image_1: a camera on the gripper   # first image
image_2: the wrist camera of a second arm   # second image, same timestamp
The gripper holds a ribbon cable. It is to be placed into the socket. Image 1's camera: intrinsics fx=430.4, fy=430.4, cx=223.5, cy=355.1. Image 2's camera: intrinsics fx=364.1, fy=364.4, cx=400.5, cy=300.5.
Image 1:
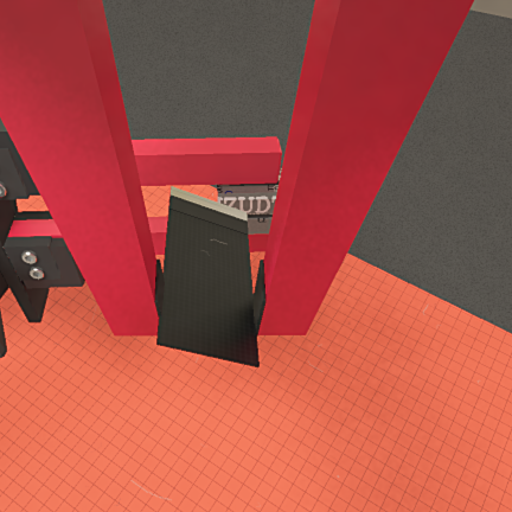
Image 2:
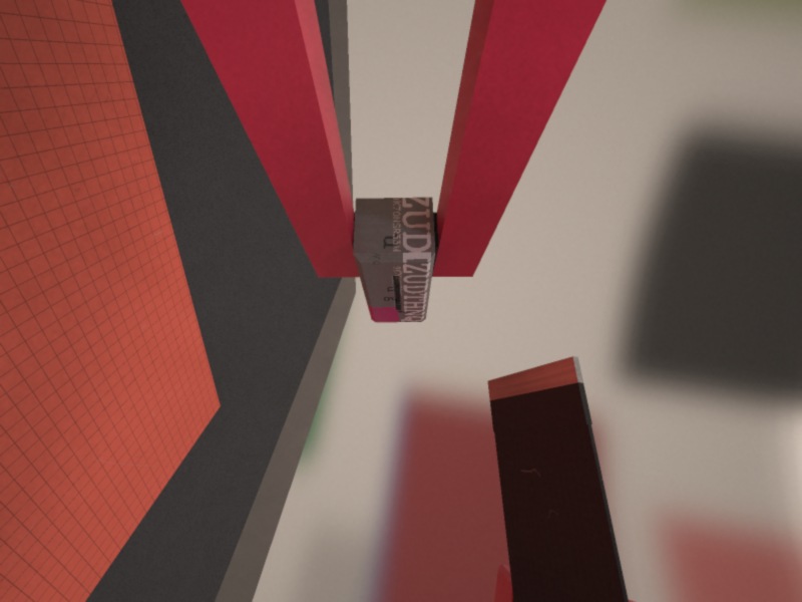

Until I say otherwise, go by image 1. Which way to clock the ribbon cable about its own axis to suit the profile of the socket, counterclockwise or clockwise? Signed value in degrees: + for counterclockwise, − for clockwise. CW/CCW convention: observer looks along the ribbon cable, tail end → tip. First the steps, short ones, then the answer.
Across its tip, its midline runs from (170, 187) to (245, 213)
Matched to the socket, that would run from (169, 202) to (249, 200)
So it's rolled about 24° clockwise
Answer: +24
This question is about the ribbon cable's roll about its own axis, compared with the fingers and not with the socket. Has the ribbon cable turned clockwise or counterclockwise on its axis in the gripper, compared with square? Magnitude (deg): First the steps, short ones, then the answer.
Across its tip, its midline runs from (170, 187) to (245, 213)
Square in the fingers, that would run from (169, 200) to (249, 201)
So it's rolled about 21° clockwise
Answer: 21 degrees clockwise
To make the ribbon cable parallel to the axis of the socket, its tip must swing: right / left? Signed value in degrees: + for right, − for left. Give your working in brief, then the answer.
Tip at (209, 201)
50 mm back along its center line: (209, 341)
If it were straight, that would be at (208, 343)
The difference has a component of 1.8 px right
At about 4.69 px/mm, that's 1.8 / 4.69 = 0.4 mm
Its tail end leans asin(0.4 / 50) = 0° that way
Answer: 0
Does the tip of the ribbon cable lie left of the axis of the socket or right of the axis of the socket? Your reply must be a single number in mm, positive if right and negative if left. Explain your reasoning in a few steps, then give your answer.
Tip at (209, 201), socket at (273, 216)
Gap along the axis ≈ 24.5 mm
Pushed straight in, it lands at (209, 153)
Its miss has a component of 59.1 px left
Scale that way ≈ 2.99 px/mm
Offset = 59.1 / 2.99 = 19.8 mm
Answer: -19.8
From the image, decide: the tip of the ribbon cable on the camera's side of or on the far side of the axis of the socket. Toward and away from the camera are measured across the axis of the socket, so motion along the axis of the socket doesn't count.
camera's side
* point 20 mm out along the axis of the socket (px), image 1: (278, 254)
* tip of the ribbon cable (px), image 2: (526, 370)
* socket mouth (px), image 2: (397, 295)
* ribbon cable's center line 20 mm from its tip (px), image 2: (545, 494)
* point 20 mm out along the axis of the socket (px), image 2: (397, 371)
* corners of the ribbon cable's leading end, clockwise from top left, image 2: (487, 380), (572, 356), (578, 356), (491, 381)
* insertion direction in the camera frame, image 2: [-0.01, -0.93, 0.38]
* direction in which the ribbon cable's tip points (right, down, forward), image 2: [-0.03, -0.93, 0.37]
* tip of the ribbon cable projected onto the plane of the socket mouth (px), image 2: (509, 252)
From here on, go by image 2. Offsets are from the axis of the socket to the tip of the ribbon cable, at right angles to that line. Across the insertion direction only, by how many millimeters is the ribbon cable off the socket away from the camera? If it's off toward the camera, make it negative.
-18.7 mm
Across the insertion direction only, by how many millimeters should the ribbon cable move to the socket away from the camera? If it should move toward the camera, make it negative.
+18.7 mm
